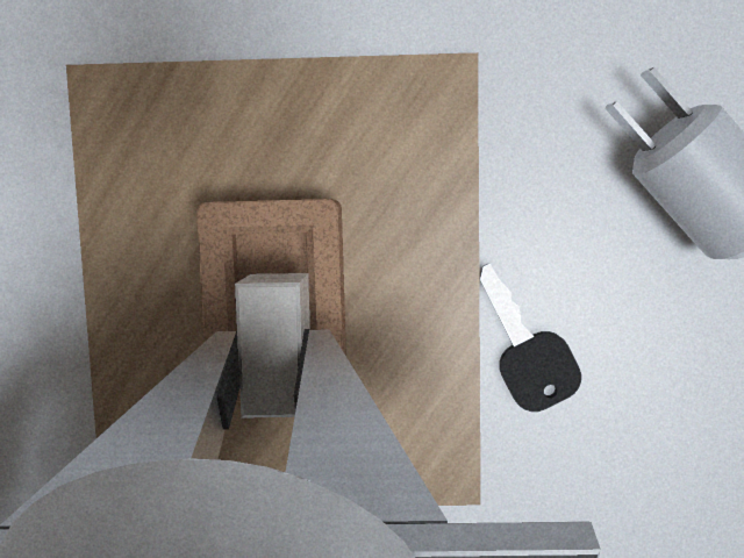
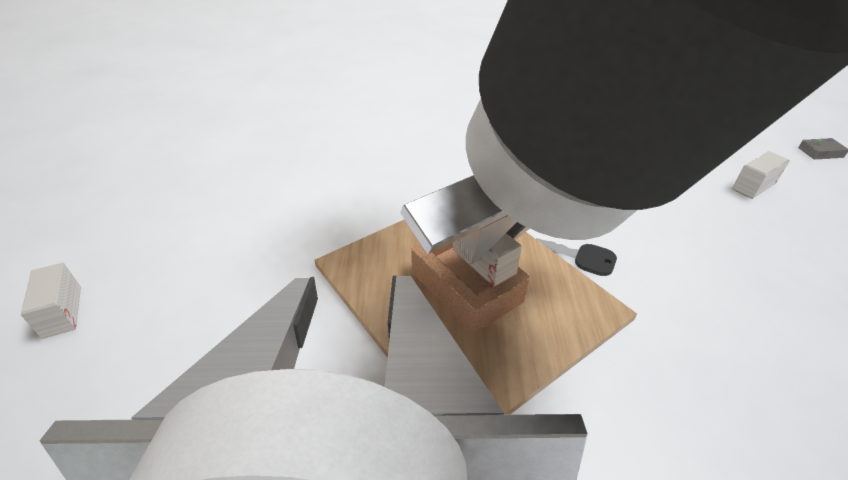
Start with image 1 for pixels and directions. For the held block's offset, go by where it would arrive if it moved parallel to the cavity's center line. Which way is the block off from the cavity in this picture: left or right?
right
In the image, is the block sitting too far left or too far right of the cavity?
Right
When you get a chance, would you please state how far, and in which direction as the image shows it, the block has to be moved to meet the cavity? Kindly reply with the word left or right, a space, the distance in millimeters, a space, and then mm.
left 3.4 mm
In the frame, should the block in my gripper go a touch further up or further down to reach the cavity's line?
up
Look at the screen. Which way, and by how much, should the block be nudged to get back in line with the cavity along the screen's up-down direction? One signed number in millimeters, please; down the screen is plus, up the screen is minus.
-7.5 mm
